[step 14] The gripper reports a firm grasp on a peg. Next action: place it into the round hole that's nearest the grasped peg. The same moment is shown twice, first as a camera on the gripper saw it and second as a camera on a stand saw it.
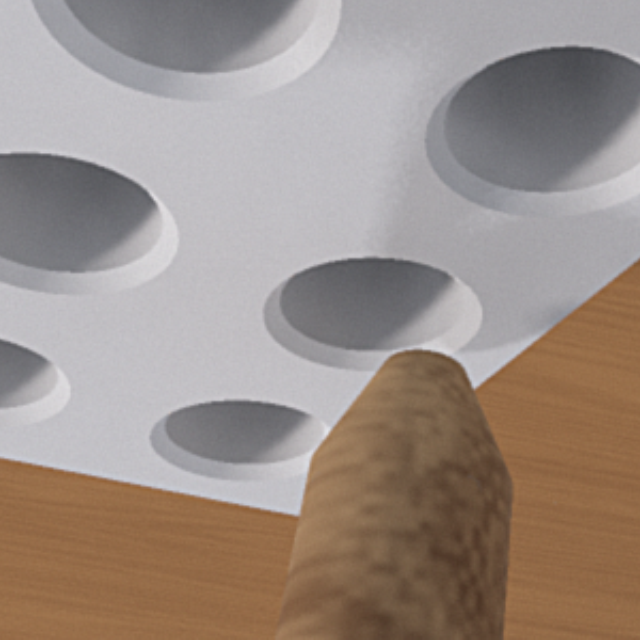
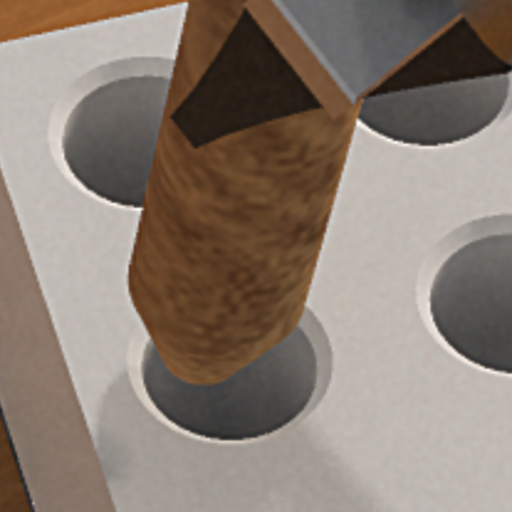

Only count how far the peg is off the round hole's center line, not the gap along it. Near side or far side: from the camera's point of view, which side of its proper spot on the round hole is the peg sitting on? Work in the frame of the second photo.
Near side
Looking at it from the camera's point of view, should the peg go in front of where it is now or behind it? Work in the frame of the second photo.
behind
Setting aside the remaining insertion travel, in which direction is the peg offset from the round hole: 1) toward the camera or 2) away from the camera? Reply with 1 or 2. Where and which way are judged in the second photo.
1
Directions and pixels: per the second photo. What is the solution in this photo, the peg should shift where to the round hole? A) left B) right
B
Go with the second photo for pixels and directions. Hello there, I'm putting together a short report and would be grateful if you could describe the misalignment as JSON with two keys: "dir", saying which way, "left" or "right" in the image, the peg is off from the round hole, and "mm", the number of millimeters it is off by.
{"dir": "left", "mm": 4.1}
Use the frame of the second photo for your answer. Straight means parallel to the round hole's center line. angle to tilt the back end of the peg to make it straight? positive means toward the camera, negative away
+4°
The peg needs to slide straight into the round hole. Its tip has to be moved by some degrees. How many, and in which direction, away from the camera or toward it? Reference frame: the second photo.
4 degrees, away from the camera.
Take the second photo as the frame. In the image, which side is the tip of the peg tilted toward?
Left
